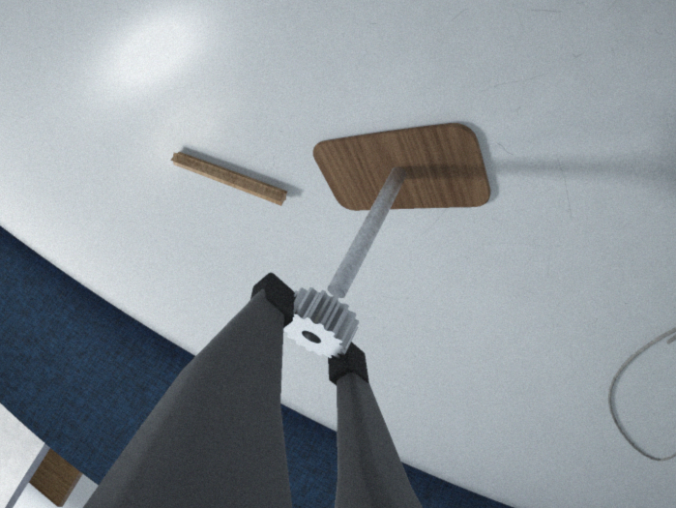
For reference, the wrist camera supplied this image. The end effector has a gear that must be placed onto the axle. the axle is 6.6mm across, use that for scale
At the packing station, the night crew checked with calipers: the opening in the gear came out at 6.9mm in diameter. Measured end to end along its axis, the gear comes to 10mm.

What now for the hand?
It's lined up and straight, so guide it straight on.
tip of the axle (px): (336, 291)
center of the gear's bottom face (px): (325, 310)
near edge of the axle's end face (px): (338, 287)
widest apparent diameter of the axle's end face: 20 px
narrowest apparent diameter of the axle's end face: 10 px
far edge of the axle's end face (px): (333, 296)
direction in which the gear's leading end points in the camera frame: [0.44, -0.73, 0.52]
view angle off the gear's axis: 63°
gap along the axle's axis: 8 mm
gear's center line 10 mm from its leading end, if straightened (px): (311, 335)
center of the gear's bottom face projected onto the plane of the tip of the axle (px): (336, 291)
